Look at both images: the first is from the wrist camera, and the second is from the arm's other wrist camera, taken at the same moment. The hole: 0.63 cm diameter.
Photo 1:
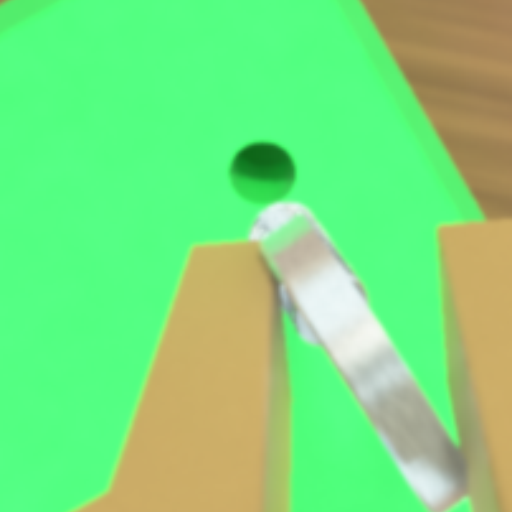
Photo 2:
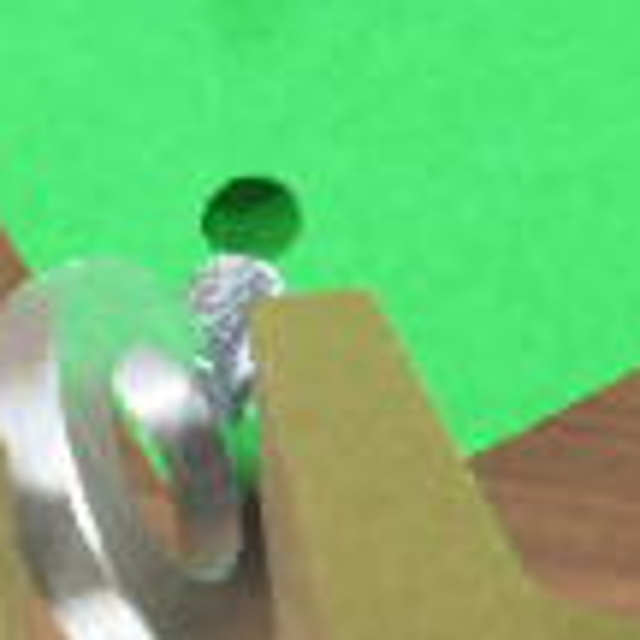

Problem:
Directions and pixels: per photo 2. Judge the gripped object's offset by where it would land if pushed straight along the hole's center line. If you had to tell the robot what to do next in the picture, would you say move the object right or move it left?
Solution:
I'd say move it right.

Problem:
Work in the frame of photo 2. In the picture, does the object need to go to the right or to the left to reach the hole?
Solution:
It needs to go to the right.

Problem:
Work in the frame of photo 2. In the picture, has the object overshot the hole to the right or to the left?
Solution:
It has overshot to the left.

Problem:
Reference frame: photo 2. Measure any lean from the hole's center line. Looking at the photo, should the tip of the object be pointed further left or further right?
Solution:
It should be pointed further left.

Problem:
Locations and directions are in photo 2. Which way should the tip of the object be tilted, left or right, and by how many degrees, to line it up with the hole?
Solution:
Left, 17 degrees

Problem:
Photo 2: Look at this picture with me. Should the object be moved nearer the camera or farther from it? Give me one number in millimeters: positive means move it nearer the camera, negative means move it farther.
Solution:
-1 mm

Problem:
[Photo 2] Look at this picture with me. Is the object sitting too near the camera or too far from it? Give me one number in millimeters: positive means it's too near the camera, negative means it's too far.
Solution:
+1 mm
